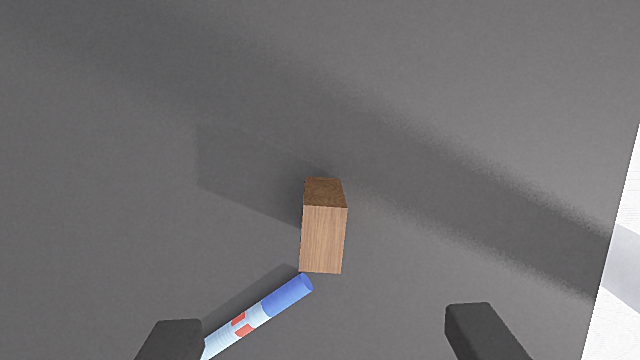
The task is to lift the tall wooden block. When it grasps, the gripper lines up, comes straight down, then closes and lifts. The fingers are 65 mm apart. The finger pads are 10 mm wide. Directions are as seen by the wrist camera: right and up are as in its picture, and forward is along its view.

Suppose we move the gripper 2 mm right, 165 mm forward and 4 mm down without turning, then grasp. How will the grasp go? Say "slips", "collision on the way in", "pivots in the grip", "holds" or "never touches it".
holds

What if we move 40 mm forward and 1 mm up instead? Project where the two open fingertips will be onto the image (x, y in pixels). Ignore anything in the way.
(237, 285) and (406, 275)
